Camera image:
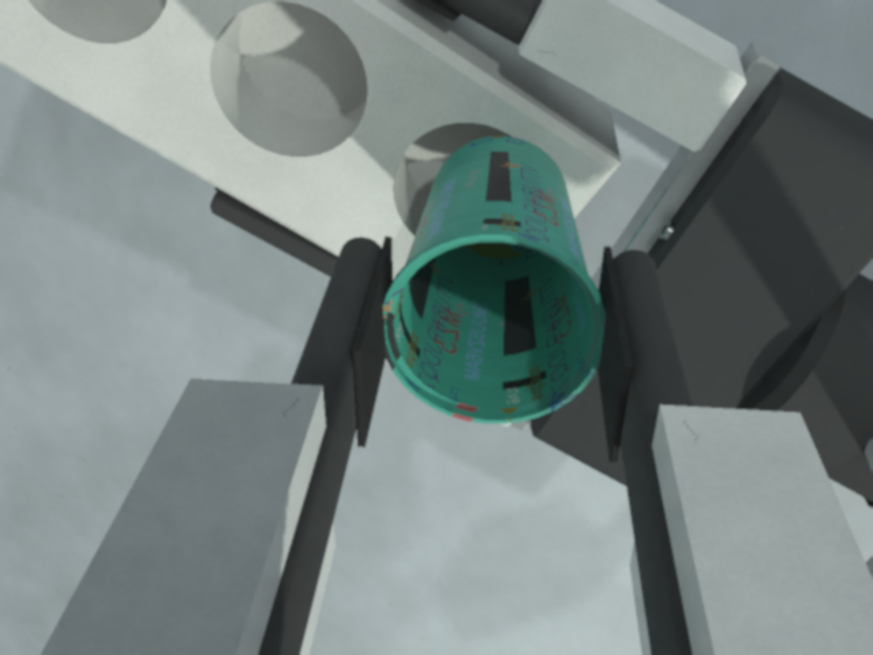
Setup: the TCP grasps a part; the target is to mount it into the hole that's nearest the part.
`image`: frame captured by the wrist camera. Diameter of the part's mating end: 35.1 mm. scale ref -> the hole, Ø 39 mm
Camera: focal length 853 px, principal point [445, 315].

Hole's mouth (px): [467, 193]
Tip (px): [499, 200]
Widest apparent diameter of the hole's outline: 150 px
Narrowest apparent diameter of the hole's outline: 134 px
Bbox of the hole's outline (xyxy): [393, 122, 542, 257]
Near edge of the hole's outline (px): [474, 122]
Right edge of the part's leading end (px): [566, 207]
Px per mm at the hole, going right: 3.9
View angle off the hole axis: 27°
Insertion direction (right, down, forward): [0.09, -0.57, 0.82]
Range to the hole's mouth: 22.4 cm
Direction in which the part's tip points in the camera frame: [0.07, -0.54, 0.84]
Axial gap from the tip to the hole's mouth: 0.9 mm
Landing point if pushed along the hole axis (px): [499, 199]
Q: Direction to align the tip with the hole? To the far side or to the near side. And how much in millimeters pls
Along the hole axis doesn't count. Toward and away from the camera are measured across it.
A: Near side, 0.6 mm
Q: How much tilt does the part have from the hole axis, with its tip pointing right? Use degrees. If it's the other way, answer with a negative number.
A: -1
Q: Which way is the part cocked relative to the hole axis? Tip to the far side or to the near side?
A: Far side
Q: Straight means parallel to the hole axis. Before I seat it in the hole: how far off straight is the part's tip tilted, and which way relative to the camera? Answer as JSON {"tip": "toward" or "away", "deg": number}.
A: {"tip": "away", "deg": 3}
